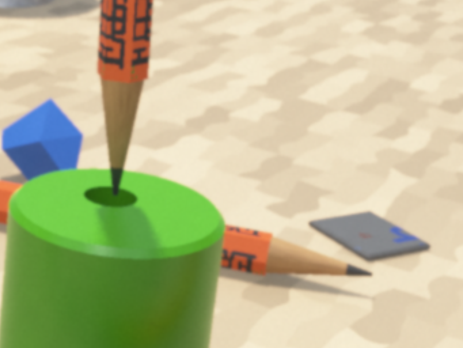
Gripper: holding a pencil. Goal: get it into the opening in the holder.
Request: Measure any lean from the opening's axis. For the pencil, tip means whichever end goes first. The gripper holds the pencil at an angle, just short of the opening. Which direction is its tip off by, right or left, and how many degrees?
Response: Right, 3 degrees

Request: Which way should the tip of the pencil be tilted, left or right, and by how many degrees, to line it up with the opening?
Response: Left, 3 degrees

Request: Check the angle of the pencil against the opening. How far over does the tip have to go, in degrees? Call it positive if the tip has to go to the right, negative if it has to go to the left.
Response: -3°

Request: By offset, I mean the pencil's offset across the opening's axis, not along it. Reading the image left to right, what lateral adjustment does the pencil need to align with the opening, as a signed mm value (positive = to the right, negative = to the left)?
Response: -0.9 mm
